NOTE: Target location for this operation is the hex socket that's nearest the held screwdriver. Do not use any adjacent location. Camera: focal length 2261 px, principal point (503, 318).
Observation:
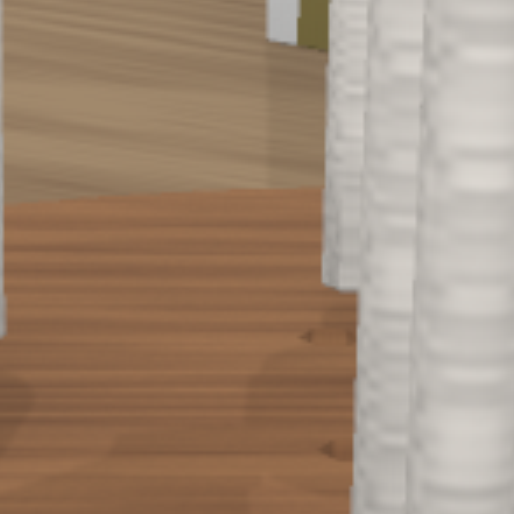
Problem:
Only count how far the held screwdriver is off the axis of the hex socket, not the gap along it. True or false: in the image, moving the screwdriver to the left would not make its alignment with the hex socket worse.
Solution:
True

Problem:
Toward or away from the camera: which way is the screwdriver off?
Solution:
Away from the camera

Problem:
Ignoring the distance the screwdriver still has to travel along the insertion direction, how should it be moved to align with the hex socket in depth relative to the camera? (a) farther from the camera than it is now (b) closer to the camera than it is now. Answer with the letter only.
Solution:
b
